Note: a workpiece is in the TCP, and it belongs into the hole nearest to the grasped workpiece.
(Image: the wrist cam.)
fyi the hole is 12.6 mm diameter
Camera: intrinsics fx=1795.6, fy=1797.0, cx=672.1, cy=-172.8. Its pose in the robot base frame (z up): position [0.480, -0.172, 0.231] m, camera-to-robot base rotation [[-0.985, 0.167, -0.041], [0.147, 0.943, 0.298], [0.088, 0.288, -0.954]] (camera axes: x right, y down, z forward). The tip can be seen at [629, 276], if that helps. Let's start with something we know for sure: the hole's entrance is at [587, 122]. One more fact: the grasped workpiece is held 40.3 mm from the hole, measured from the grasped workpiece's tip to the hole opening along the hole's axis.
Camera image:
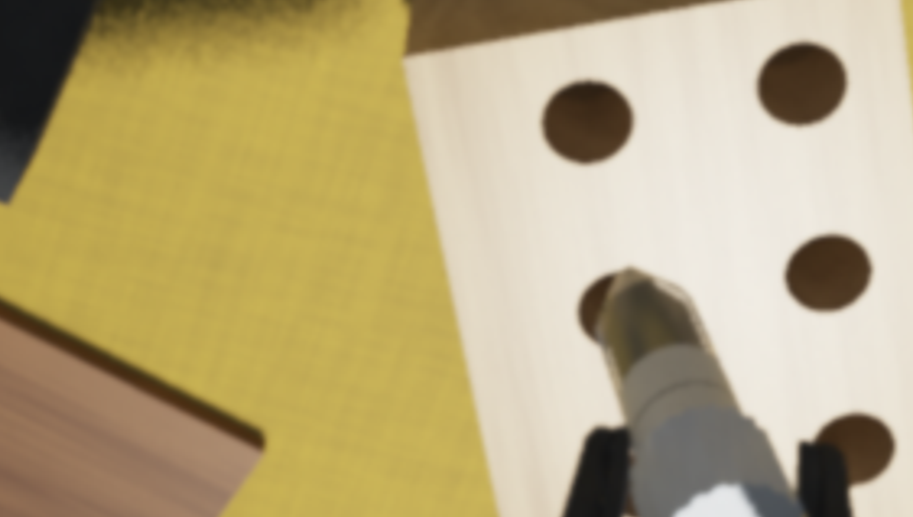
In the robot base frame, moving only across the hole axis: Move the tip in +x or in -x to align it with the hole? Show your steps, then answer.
Move right ≈ -2.9 mm, along [-1.00, 0.06, 0.00]
Move away from the camera ≈ 0.5 mm, along [0.06, 1.00, 0.00]
x: -2.9 × -1.0 + 0.5 × 0.06 = 2.9 mm
Answer: +x
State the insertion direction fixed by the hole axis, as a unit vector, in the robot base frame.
[0.00, 0.00, -1.00]
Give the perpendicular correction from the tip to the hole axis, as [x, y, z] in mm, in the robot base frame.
[3.0, 0.3, 0.0]
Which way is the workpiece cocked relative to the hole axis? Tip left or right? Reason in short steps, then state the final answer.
Tip at [629, 276]
30 mm back along its center line: [692, 441]
If it were straight, that would be at [649, 443]
The difference has a component of 42.3 px right
At about 10.52 px/mm, that's 42.3 / 10.52 = 4.0 mm
Its rear end leans asin(4.0 / 30) = 8° that way, so its tip points left
Answer: left
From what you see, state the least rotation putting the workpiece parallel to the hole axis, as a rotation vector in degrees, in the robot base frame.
[2, 8, 0]
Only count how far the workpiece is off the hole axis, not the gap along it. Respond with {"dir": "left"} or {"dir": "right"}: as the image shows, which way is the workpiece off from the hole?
{"dir": "right"}
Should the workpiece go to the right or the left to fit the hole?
It should go to the left.
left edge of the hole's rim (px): [540, 128]
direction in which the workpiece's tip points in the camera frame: [-0.22, -0.29, 0.93]
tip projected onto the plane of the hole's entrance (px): [609, 116]
